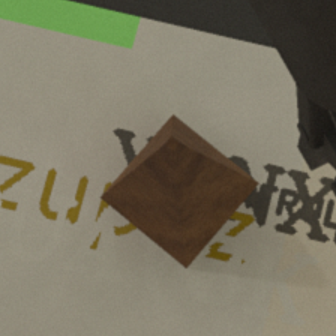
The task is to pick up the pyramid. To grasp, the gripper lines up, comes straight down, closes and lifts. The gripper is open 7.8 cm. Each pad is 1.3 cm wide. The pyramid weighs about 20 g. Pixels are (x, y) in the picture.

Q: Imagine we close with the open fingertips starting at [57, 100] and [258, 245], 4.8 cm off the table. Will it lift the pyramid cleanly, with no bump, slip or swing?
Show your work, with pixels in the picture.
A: Way in: clear.
The fingers overlap it by 1.0 cm from their tips.
Width at the pads: 0.9 cm
Once gripped, the pads press on it about 20° from head-on.
Weight: about 20 g
Center of mass: [177, 179], 0.3 cm horizontally from the middle of where it's gripped
The pads can hold that.
Answer: Yes
